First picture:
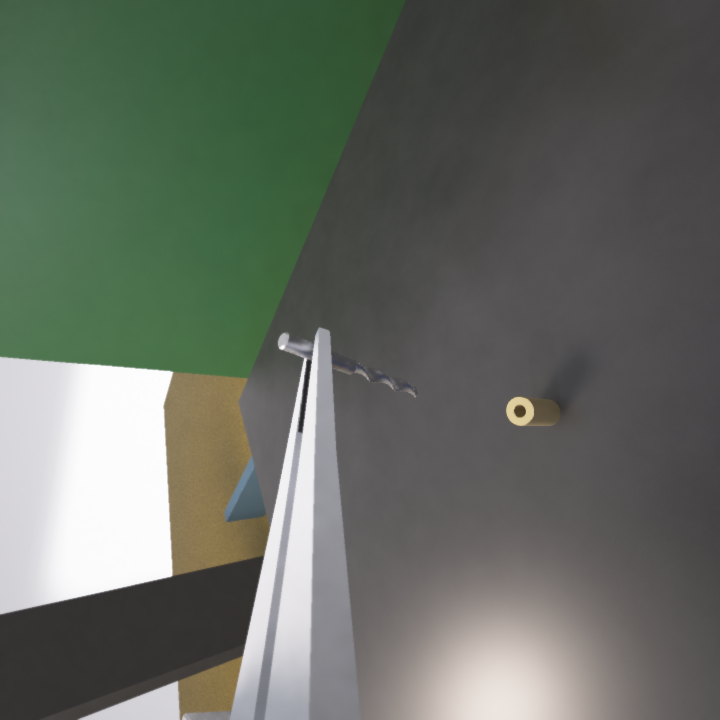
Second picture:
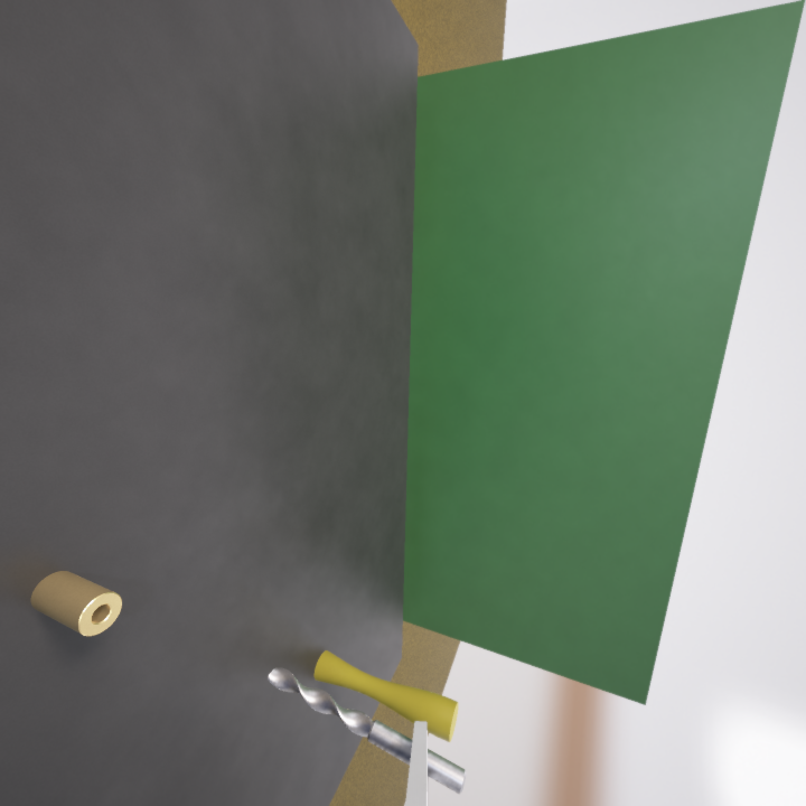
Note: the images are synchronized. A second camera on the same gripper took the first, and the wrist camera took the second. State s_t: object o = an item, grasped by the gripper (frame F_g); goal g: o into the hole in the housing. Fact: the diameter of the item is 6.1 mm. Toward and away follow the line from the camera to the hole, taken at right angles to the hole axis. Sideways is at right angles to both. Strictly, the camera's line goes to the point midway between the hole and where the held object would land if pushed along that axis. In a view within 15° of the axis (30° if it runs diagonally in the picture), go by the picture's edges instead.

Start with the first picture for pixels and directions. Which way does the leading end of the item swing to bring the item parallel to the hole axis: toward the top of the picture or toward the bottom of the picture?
up
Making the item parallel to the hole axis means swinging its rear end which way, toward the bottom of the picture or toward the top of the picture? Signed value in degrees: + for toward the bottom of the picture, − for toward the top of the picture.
+10
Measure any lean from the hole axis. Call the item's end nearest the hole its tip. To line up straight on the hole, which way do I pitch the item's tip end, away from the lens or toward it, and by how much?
Toward the lens, 5°
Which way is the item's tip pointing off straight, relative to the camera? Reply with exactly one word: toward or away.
away
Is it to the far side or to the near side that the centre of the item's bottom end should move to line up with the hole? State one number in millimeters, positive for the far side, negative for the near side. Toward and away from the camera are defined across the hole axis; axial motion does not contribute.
-5.3
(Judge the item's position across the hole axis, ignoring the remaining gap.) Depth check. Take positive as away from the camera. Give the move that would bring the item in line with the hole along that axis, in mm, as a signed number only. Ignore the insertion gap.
-5.3
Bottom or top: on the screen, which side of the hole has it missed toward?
top
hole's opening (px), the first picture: (519, 411)
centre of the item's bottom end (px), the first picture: (414, 391)
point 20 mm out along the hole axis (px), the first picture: (500, 409)
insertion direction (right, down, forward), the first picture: [0.79, 0.12, 0.60]
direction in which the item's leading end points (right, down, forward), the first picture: [0.71, 0.29, 0.64]
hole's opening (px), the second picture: (101, 614)
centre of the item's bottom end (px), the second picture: (272, 673)
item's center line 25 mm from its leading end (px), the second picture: (332, 707)
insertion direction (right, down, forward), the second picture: [-0.92, -0.12, 0.37]
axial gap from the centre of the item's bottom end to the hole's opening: 82.3 mm
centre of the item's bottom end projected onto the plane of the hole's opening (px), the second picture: (121, 603)
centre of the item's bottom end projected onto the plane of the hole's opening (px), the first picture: (511, 400)
